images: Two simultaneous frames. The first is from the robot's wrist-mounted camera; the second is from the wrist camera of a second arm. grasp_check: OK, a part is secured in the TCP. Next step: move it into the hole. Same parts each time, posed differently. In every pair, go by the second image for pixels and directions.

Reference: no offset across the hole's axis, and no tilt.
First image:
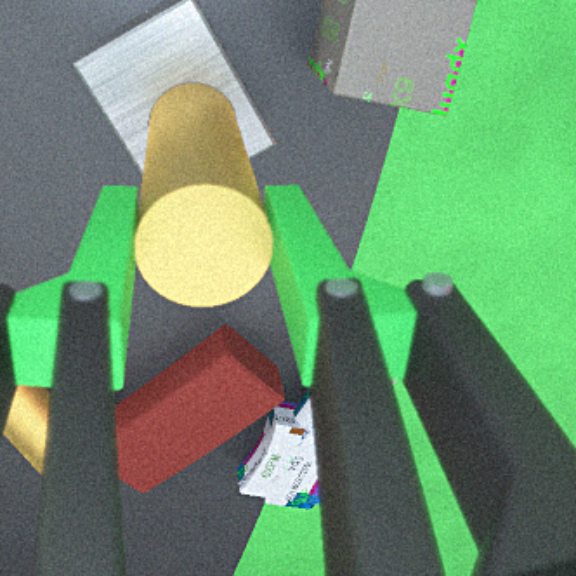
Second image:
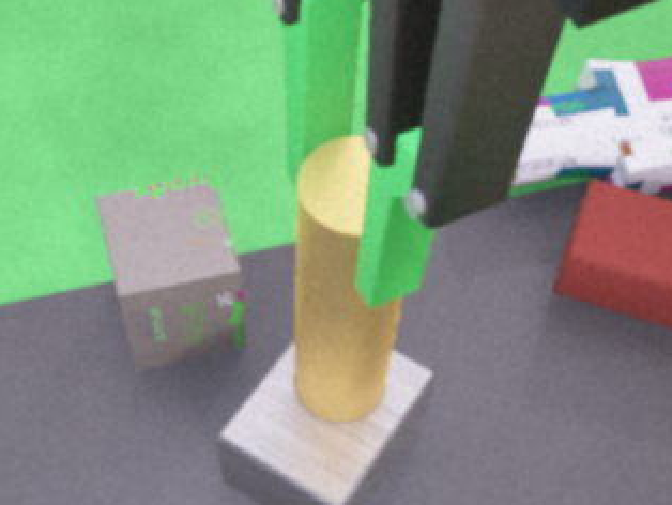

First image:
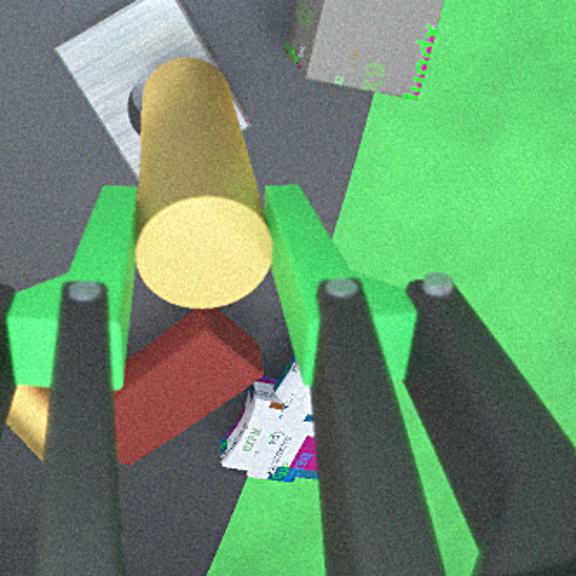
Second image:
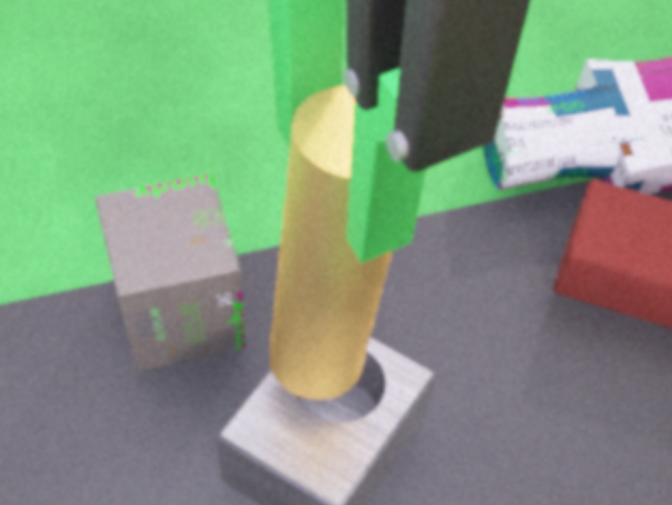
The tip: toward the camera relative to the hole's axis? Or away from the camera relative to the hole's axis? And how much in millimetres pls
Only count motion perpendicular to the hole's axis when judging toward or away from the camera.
Away, 1.4 mm
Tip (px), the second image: (315, 359)
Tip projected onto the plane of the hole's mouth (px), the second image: (315, 375)

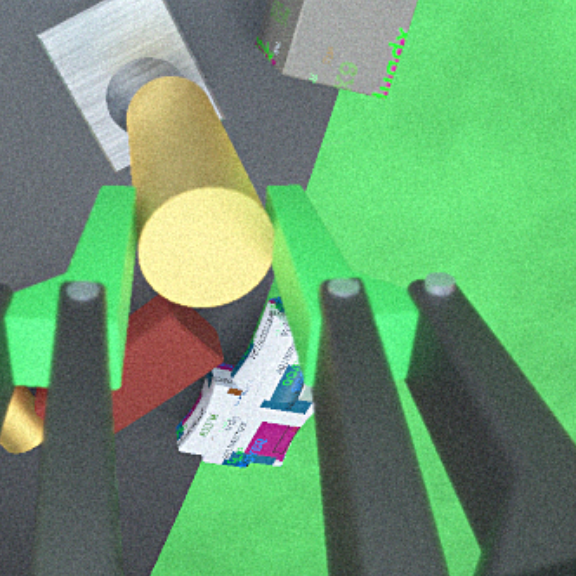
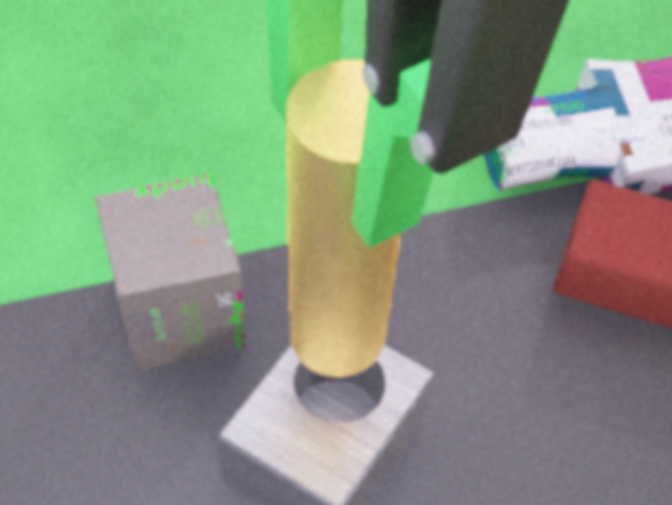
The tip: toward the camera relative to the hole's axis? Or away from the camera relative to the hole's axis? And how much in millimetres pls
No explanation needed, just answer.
Away, 6.0 mm
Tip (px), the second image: (337, 334)
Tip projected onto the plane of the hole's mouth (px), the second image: (334, 363)
